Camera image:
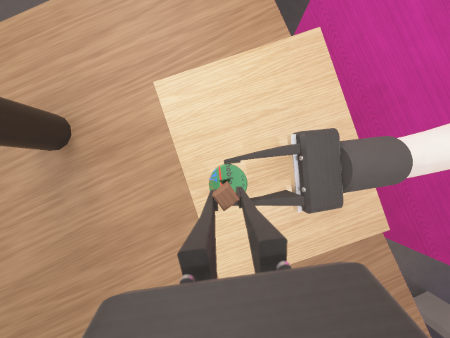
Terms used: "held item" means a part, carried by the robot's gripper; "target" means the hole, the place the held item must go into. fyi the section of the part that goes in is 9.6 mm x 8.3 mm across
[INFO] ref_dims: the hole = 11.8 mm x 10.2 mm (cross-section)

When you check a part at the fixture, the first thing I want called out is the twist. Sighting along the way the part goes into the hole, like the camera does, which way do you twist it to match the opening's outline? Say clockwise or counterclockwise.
clockwise
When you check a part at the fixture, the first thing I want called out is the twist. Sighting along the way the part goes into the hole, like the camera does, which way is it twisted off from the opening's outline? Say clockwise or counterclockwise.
counterclockwise
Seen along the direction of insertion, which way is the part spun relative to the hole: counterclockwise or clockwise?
It's spun counterclockwise.
